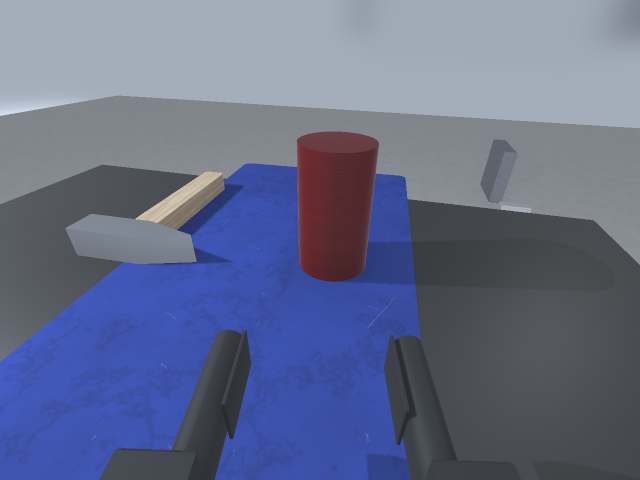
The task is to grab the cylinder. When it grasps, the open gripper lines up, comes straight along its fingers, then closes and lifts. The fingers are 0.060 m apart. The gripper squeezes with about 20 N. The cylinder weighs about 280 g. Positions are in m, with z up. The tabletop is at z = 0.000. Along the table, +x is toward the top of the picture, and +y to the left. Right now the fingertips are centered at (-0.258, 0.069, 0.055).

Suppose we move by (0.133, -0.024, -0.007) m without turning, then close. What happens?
A finger hits the cylinder on the way in.
